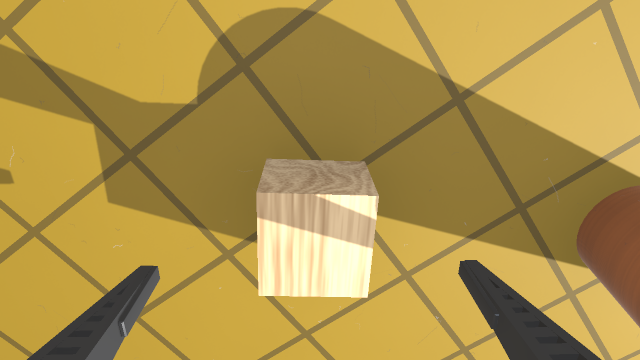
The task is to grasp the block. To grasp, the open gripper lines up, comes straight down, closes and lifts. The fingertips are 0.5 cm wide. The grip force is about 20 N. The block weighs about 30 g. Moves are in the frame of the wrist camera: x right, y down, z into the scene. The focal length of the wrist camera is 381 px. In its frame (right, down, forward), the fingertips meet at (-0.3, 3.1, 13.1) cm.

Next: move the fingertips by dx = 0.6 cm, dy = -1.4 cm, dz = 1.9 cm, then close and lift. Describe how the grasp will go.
It's held firmly, and lifts cleanly.

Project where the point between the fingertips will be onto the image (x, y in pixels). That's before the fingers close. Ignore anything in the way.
(326, 222)

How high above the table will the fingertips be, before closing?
0.9 cm
